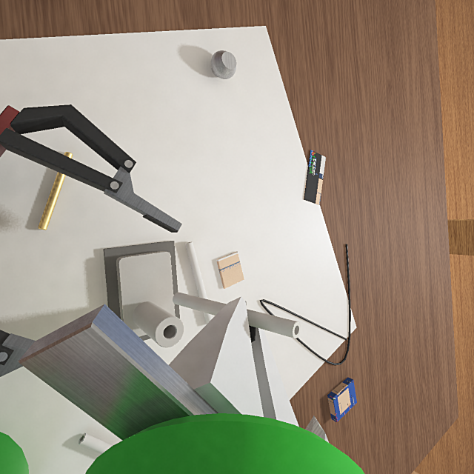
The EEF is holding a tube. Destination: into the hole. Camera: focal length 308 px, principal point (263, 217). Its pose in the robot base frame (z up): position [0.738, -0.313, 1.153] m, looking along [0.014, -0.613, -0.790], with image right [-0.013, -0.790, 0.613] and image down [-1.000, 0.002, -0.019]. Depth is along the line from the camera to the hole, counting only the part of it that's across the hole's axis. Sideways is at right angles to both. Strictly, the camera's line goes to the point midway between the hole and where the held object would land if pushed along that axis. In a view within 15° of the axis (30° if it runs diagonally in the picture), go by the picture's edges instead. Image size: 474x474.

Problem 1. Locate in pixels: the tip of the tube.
(177, 298)

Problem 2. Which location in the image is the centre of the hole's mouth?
(169, 332)

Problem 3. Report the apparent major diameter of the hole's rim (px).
14

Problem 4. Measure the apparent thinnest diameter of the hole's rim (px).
12

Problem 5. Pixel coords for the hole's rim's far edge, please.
(174, 334)

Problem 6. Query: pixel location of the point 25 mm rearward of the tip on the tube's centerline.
(208, 306)

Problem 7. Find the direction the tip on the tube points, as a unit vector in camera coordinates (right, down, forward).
[-0.79, -0.01, 0.61]

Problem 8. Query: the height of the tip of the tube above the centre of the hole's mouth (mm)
28.0

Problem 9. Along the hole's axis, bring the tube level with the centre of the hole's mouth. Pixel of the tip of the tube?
(160, 289)

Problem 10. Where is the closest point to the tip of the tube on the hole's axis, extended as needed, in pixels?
(188, 345)

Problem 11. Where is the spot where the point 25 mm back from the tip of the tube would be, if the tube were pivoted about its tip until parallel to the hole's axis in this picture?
(197, 307)

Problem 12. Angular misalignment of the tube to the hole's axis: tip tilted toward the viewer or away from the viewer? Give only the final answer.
Toward

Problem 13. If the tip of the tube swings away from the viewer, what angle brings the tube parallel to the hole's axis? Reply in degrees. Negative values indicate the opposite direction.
12

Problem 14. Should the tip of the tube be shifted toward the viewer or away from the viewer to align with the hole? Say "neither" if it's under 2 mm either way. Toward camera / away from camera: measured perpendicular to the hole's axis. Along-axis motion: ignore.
Away

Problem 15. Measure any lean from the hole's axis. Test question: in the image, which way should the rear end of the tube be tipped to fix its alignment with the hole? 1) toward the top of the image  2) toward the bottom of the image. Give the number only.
2

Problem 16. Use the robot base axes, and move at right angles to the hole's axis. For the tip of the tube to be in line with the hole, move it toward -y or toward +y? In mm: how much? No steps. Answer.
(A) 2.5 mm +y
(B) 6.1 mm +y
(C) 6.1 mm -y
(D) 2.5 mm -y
C

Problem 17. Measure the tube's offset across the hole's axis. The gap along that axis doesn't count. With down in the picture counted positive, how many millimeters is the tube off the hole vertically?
-17.9 mm

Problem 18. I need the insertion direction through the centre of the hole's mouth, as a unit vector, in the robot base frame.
[0.00, 0.00, -1.00]

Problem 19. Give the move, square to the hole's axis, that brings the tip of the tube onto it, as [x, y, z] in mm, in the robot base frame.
[-27.7, -6.1, 0.0]

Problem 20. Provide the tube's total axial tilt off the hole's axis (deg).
15
